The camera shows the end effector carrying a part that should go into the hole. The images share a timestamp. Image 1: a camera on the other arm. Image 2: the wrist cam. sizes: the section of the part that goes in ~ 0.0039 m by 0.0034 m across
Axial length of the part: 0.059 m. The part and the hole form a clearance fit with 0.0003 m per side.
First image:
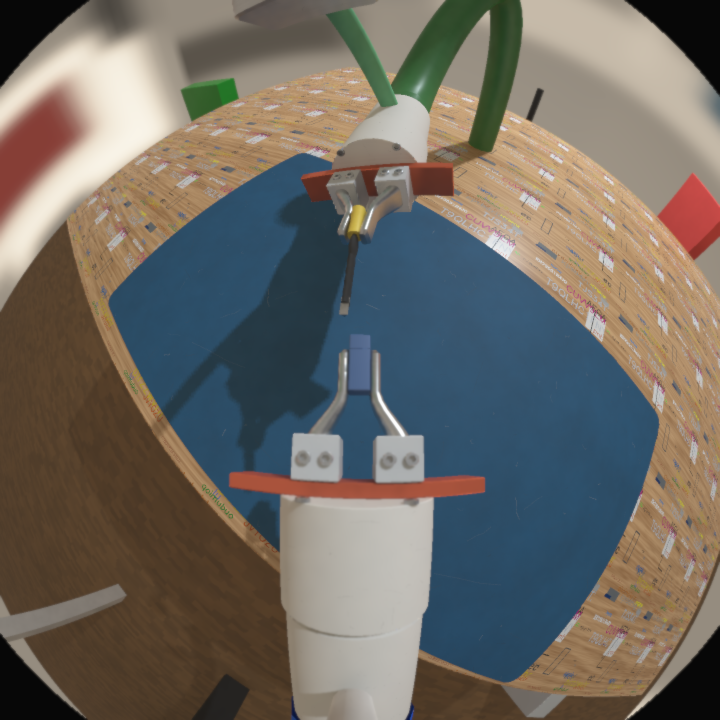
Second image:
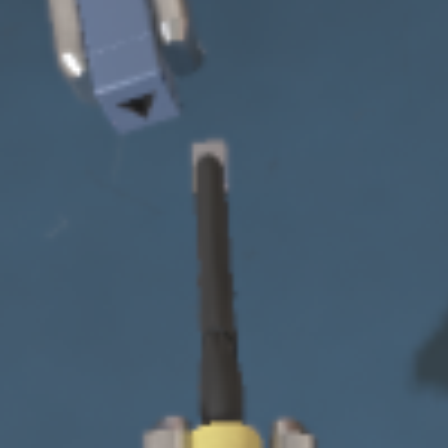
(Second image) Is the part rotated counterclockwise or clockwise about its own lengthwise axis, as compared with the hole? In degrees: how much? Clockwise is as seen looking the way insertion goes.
Hard to tell from this view: probably between 49° clockwise and 3° counterclockwise. A closer look or another angle would help.
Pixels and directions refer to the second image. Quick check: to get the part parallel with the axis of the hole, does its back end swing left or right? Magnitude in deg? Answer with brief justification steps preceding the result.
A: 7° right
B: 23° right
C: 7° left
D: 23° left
Tip at (209, 148)
30 mm back along its center line: (219, 349)
If it were straight, that would be at (262, 372)
The difference has a component of 37.4 px left
At about 9.75 px/mm, that's 37.4 / 9.75 = 3.8 mm
Its back end leans asin(3.8 / 30) = 7° that way, so its tip points right
Answer: A
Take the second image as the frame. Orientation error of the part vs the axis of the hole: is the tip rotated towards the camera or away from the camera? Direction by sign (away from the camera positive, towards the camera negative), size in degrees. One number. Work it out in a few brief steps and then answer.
If it were straight, the part would be seen about 53° from end-on
It's seen about 42° from end-on
Its back end leans 53 - 42 = 11° towards the camera, so its tip points away from the camera
Answer: 11
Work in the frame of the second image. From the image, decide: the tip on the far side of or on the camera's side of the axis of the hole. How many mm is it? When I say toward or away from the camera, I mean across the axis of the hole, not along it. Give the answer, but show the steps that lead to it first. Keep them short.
The second image: tip at (209, 148), hole at (139, 104)
The first image: tip at (343, 315), hole at (359, 339)
Let g be the gap along the axis, d the offset away from the second image's camera, and s the offset to the right in the second image
s ≈ 7.0 mm
In the second image it looks 6.6 mm out along the axis: 0.77 g + 0.64 d - 0.02 s = 6.6
In the first image it looks 10.5 mm out along the axis: 0.91 g - 0.41 d - 0.07 s = 10.5
Solving: g = 10.9 mm, d = -2.6 mm
Answer: Camera's side, 2.6 mm
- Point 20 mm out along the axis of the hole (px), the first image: (360, 300)
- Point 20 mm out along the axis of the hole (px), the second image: (166, 236)
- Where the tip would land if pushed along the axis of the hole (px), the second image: (193, 79)
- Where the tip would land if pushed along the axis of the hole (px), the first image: (342, 337)
